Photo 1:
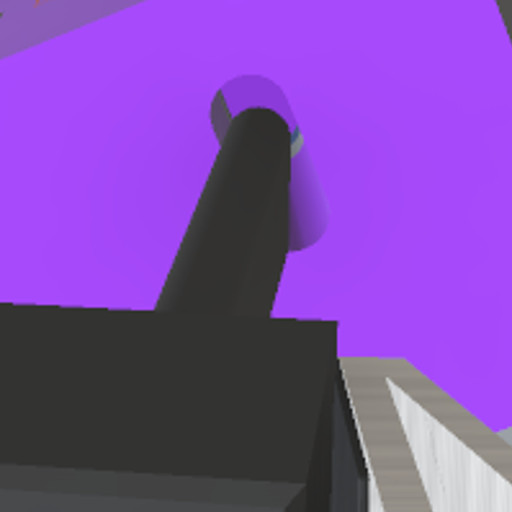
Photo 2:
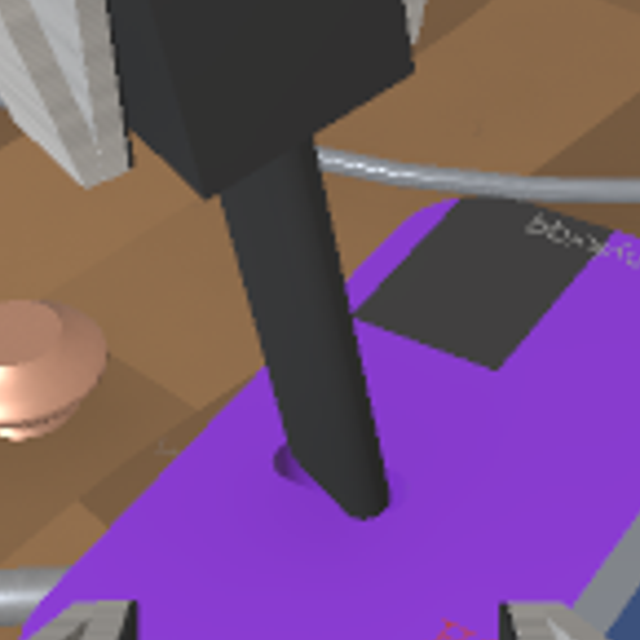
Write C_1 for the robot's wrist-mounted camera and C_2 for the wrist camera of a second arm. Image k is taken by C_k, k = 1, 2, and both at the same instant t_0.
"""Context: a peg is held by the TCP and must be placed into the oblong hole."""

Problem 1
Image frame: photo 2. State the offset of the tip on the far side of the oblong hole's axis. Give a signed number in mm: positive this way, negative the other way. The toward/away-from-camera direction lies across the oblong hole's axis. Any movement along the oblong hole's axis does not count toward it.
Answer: -2.1
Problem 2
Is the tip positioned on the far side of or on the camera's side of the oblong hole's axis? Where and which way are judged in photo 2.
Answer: Camera's side
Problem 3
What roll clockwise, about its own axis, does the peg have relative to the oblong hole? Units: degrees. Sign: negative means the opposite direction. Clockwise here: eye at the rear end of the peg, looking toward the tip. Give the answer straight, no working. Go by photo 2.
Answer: 22
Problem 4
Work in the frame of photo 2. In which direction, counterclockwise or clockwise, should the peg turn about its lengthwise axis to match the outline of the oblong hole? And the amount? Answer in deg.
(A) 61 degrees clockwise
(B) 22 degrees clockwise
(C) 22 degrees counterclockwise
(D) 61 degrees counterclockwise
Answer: C
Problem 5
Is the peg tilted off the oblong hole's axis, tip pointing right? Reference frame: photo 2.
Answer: Yes
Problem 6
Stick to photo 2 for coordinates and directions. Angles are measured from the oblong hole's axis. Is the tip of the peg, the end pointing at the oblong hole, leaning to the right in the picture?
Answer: Yes
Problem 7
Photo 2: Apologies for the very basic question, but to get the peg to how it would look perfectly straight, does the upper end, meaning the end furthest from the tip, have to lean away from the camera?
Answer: Yes
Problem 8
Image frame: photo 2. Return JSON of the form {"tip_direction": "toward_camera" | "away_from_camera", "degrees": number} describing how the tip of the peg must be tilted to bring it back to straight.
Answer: {"tip_direction": "toward_camera", "degrees": 7}
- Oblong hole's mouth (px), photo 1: (270, 164)
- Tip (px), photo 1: (258, 190)
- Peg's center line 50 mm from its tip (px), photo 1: (182, 418)
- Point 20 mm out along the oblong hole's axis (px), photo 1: (284, 225)
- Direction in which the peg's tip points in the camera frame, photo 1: [0.17, -0.31, 0.94]
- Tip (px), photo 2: (339, 473)
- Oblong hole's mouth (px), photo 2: (340, 475)
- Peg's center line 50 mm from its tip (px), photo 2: (258, 143)
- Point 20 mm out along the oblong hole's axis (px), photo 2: (329, 341)
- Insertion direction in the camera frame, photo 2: [0.07, 0.70, 0.71]
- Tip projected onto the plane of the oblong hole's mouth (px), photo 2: (341, 488)
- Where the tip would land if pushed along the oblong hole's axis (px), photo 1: (257, 183)
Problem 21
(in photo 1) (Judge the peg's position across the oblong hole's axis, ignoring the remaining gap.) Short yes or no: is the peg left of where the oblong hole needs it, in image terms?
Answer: Yes
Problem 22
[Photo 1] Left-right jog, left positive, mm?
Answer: -1.1 mm
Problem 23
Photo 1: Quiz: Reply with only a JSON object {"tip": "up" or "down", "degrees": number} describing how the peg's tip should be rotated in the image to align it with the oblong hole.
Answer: {"tip": "down", "degrees": 3}
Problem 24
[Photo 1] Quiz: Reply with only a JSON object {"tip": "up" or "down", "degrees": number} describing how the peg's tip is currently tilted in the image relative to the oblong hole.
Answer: {"tip": "up", "degrees": 3}
